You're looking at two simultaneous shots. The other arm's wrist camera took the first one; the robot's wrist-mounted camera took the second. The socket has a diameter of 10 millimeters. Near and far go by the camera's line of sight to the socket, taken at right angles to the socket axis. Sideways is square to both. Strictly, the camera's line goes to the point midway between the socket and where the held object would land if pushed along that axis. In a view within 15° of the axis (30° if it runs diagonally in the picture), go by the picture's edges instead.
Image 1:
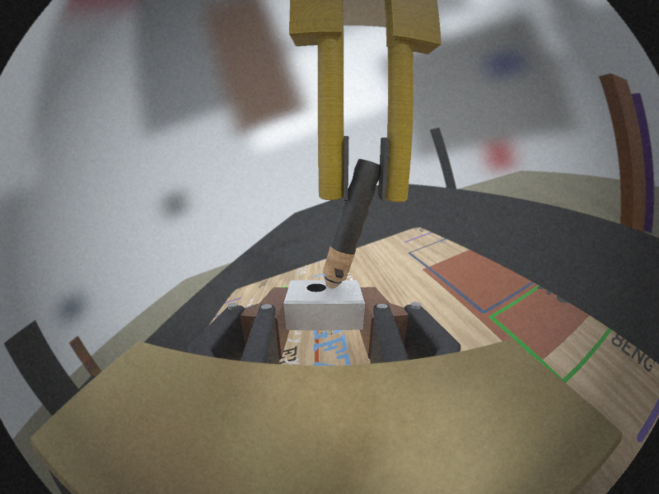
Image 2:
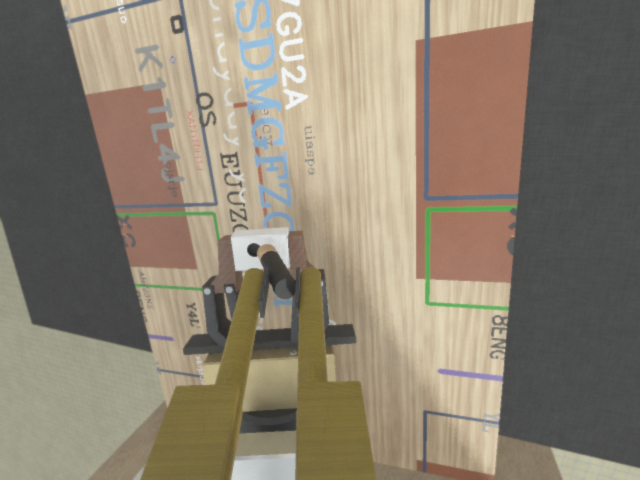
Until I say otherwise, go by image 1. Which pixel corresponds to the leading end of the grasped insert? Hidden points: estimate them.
(330, 286)

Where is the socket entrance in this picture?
(316, 287)

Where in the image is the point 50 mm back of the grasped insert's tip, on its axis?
(361, 190)

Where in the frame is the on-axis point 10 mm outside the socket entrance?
(316, 269)

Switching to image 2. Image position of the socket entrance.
(254, 250)

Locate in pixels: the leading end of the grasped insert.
(265, 249)

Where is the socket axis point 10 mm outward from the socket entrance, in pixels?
(252, 255)

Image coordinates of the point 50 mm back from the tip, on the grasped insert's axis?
(280, 278)

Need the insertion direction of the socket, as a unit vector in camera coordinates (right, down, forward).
[-0.04, -0.31, 0.95]

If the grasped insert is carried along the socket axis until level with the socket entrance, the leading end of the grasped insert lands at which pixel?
(265, 249)

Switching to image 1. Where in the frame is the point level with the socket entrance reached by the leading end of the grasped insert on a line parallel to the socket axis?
(330, 287)

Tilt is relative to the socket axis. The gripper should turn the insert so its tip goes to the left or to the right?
So the tip goes to the right.

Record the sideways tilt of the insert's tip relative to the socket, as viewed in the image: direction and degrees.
Left, 16.2°

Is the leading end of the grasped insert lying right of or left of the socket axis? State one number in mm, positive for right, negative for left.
+7
